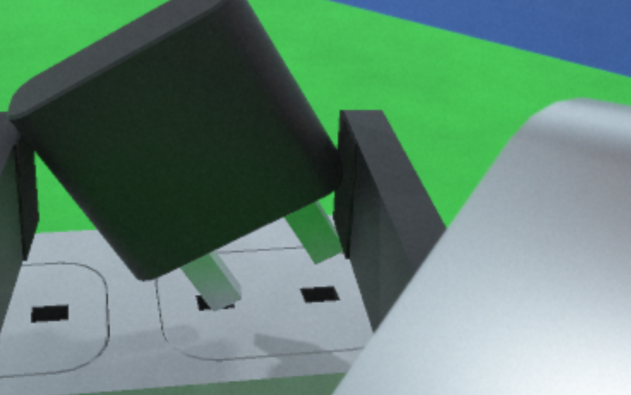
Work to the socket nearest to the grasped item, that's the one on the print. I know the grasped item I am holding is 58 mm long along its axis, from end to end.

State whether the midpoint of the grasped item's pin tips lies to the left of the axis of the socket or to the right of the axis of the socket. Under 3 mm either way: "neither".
neither
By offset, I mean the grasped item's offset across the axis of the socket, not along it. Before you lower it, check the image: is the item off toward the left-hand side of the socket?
No
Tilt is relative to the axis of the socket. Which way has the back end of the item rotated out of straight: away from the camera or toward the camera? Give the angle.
Toward the camera, 10°
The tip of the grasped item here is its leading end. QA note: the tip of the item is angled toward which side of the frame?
Right
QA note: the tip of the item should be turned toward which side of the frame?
Left
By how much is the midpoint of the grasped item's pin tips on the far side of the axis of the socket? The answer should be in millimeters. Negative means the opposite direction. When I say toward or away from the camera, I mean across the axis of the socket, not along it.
-9.0
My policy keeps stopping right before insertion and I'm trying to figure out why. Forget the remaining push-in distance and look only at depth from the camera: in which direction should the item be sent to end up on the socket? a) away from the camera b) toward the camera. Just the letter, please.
a
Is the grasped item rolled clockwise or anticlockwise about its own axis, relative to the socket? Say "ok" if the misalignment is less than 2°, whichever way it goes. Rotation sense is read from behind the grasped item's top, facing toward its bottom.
clockwise
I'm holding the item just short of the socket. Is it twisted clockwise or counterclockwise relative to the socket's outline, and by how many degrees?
Clockwise, 6 degrees.
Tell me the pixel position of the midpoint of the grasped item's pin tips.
(278, 276)
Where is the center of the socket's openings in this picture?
(267, 298)
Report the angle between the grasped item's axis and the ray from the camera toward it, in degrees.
52°
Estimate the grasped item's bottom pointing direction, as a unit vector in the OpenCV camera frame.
[0.51, 0.75, 0.42]
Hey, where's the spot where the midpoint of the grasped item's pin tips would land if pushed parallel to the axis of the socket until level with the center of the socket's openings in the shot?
(276, 326)
